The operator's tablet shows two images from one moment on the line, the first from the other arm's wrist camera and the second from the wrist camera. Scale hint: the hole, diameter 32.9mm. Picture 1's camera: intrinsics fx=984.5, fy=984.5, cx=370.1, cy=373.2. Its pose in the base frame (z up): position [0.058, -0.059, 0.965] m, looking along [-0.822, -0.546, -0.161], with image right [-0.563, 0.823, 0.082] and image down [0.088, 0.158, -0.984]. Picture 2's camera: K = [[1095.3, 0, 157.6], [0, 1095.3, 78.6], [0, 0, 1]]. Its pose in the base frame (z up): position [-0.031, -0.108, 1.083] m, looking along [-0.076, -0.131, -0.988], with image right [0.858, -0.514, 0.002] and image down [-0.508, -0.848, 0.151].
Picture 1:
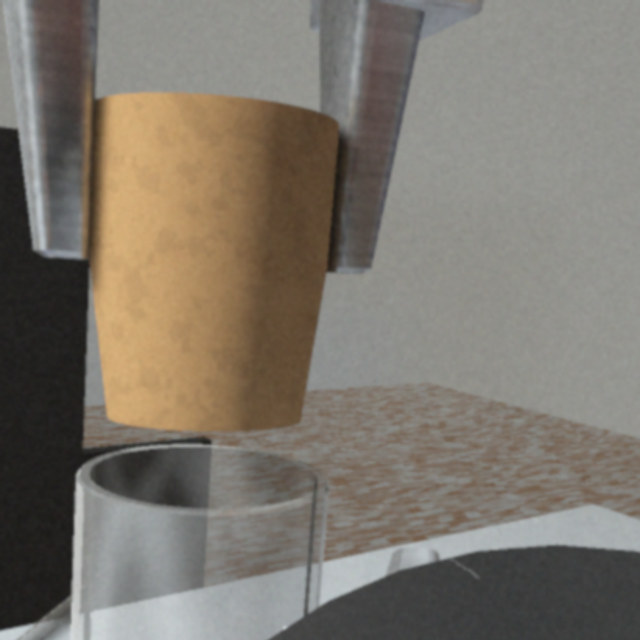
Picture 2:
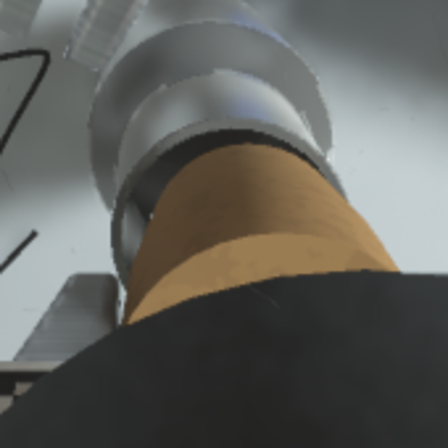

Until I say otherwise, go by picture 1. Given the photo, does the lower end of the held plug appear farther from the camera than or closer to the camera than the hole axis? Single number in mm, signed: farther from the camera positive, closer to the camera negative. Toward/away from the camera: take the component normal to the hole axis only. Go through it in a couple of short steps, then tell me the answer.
Picture 1: leading end at [205, 417], hole at [205, 474]
Picture 2: leading end at [246, 235], hole at [232, 236]
Let g be the gap along the axis, d the offset away from picture 1's camera, and s the offset to the right in picture 1
s ≈ -0.5 mm
In picture 1 it looks 8.0 mm out along the axis: 0.96 g + 0.27 d = 8.0
In picture 2 it looks 0.3 mm out along the axis: 0.3 g + 0.83 d - 0.47 s = 0.3
Solving: g = 9.3 mm, d = -3.3 mm
So: -3.3

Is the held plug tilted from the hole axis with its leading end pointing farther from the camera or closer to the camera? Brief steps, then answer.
If it were straight, the held plug would be seen about 78° from end-on
It's seen about 83° from end-on
Its back end leans 83 - 78 = 5° farther from the camera, so its leading end points closer to the camera
So: Closer

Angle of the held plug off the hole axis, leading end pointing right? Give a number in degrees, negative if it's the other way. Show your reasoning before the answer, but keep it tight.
Leading end at [205, 417]
30 mm back along its center line: [212, 204]
If it were straight, that would be at [217, 203]
The difference has a component of 5.2 px left
At about 7.34 px/mm, that's 5.2 / 7.34 = 0.7 mm
Its back end leans asin(0.7 / 30) = 1° that way, so its leading end points right
So: 1
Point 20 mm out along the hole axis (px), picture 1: [213, 339]
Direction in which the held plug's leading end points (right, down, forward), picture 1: [-0.05, 1.00, 0.08]
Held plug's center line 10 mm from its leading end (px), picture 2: [252, 264]
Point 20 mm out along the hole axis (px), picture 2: [242, 281]
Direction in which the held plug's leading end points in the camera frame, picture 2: [0.00, -0.24, 0.97]
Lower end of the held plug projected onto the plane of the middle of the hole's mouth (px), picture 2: [241, 217]
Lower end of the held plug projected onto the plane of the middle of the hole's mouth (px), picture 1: [202, 480]

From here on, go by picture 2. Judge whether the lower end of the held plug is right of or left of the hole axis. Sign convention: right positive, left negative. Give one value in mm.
2.1
